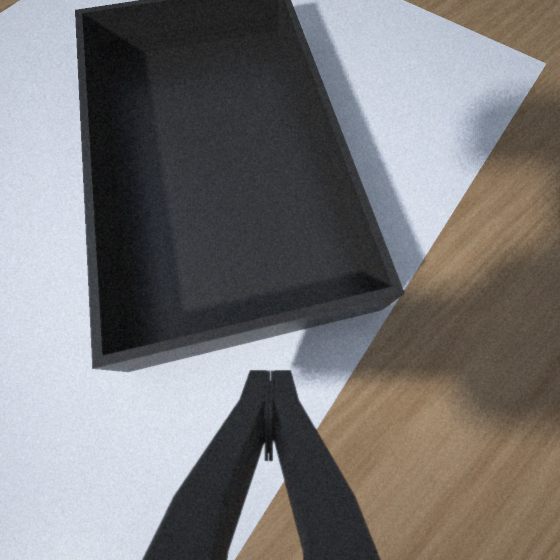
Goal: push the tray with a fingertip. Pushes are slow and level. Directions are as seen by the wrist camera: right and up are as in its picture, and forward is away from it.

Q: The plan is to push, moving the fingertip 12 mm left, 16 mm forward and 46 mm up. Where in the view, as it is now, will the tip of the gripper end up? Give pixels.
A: (244, 271)

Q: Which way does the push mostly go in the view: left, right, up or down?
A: up

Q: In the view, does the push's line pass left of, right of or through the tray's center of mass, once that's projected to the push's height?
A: Through it

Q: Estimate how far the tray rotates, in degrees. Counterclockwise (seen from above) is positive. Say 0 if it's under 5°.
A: 0

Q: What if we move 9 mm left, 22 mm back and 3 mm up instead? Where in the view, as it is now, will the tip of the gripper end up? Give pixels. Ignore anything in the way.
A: (239, 406)
